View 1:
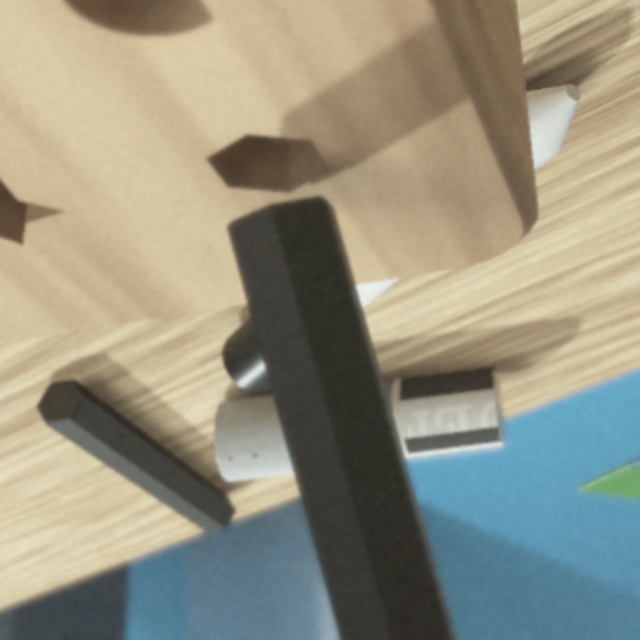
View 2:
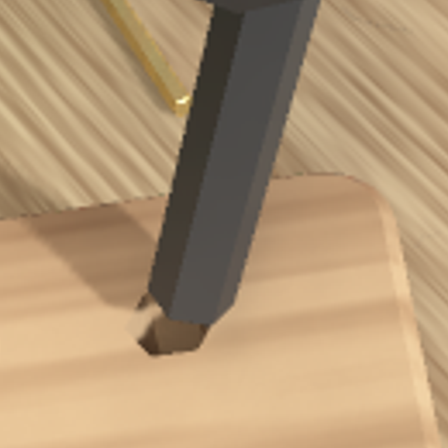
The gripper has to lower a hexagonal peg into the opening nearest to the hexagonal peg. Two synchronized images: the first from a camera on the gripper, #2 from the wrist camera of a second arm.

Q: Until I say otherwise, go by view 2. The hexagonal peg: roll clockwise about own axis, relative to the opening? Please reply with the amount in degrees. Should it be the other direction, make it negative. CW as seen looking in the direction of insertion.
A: 6

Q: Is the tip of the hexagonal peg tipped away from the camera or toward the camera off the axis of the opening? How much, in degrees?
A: 7 degrees toward

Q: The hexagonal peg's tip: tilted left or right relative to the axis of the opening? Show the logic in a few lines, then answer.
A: Tip at [190, 299]
30 mm back along its center line: [255, 46]
If it were straight, that would be at [140, 82]
The difference has a component of 122.4 px right
At about 11.64 px/mm, that's 122.4 / 11.64 = 10.5 mm
Its back end leans asin(10.5 / 30) = 20° that way, so its tip points left
Answer: Left

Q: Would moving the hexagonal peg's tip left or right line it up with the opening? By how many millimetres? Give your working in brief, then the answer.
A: Tip at [190, 299], opening at [171, 321]
Gap along the axis ≈ 3.0 mm
Pushed straight in, it lands at [194, 317]
Its miss has a component of 23.5 px right
Scale that way ≈ 9.98 px/mm
Offset = 23.5 / 9.98 = 2.4 mm
Answer: 2.4 mm left
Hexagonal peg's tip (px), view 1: [280, 212]
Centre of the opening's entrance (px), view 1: [269, 164]
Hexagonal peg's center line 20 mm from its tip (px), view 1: [350, 464]
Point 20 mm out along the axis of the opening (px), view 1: [270, 411]
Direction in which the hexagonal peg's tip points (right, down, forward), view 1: [-0.30, -0.94, 0.15]
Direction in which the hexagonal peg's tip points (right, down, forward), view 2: [-0.25, 0.66, 0.71]
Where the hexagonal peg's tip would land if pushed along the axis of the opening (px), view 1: [279, 179]
